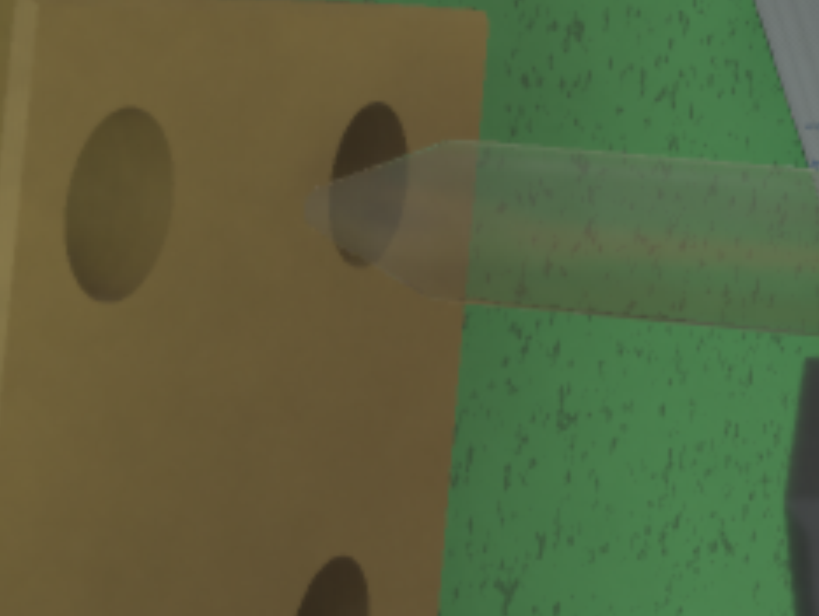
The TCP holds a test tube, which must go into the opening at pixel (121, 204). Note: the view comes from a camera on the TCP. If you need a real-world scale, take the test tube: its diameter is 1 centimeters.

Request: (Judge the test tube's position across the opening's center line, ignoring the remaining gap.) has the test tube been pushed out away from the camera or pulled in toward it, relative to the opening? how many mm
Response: pushed out away from the camera, 13.0 mm

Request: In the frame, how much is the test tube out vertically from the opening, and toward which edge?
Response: 0.8 mm, toward the top edge

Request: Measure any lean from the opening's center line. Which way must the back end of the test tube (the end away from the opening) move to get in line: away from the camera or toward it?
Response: Away from the camera
